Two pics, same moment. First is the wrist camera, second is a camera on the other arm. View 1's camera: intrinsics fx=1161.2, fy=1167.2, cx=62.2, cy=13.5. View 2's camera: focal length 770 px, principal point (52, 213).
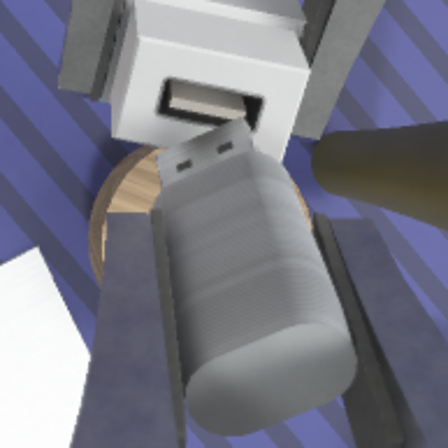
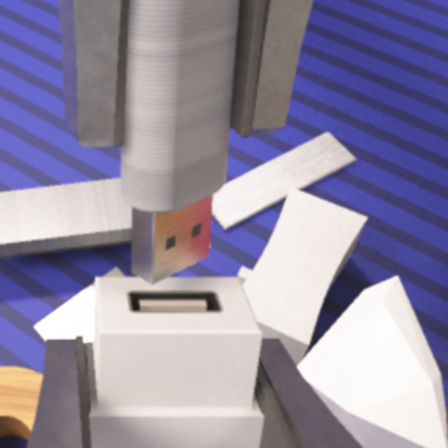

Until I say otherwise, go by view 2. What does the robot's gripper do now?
Roll the grasped USB connector 39° clockwise, as seen from its back end. Shift the grasped USB connector 0.9 mm right and 4.0 mm towards the camera. Then slide it straight in.

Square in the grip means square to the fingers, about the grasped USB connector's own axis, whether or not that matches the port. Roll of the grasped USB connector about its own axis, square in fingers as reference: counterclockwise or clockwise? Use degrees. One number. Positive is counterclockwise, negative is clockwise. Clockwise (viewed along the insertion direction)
28
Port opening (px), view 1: (210, 105)
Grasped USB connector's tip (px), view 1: (206, 149)
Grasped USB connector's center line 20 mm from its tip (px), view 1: (230, 237)
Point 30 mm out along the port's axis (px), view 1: (238, 238)
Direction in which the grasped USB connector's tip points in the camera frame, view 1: [-0.02, -0.36, 0.93]
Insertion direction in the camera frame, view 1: [0.02, -0.37, 0.93]
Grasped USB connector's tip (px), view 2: (170, 264)
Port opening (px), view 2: (174, 301)
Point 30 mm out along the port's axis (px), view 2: (191, 100)
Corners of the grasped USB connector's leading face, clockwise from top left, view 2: (130, 273), (187, 245), (210, 256), (152, 286)
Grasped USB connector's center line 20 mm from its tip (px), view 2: (175, 137)
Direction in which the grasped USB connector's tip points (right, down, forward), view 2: [0.04, 0.88, 0.47]
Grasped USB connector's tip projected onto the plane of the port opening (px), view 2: (168, 286)
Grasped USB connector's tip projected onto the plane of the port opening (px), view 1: (203, 134)

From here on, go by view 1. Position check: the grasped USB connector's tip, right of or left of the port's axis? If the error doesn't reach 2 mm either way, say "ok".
ok

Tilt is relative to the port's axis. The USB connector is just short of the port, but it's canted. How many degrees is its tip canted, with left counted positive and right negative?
+2°

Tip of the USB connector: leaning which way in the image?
Left
